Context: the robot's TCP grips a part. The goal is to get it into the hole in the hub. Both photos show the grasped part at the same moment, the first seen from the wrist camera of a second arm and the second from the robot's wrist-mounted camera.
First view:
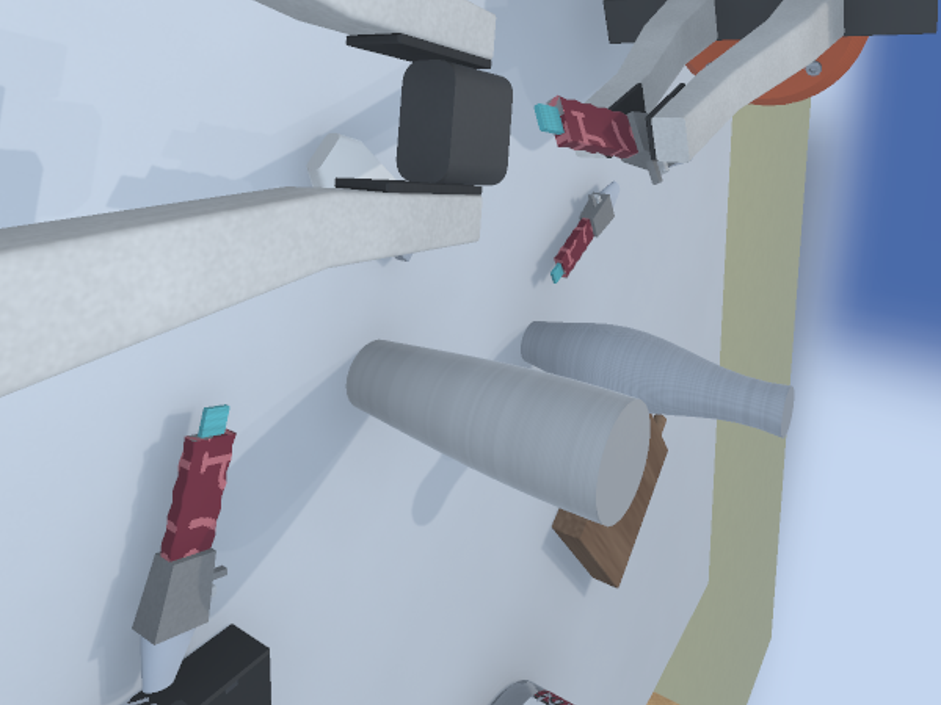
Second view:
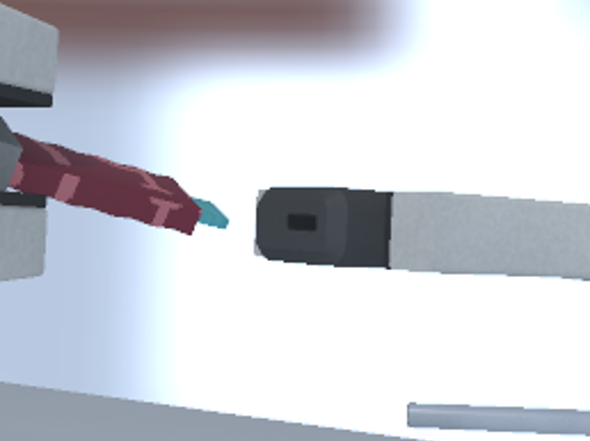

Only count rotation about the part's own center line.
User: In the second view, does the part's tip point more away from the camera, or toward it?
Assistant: Away
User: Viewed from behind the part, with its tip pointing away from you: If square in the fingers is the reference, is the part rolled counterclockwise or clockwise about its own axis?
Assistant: Clockwise
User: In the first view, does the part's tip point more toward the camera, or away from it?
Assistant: Toward
